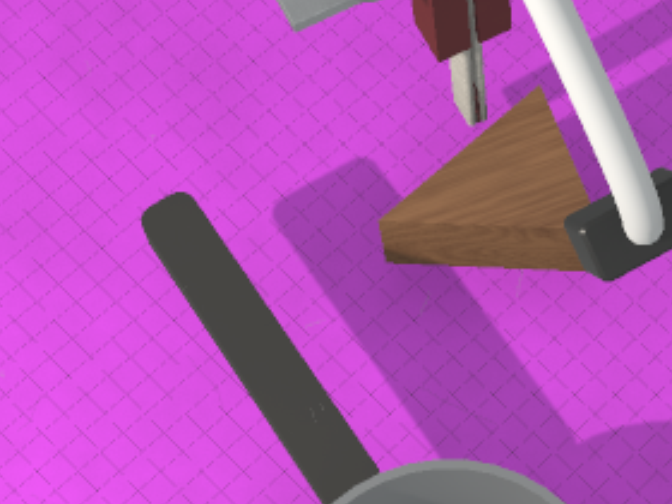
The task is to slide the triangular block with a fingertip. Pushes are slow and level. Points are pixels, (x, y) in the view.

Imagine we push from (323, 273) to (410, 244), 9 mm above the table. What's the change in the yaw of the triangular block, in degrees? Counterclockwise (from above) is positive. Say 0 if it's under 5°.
0
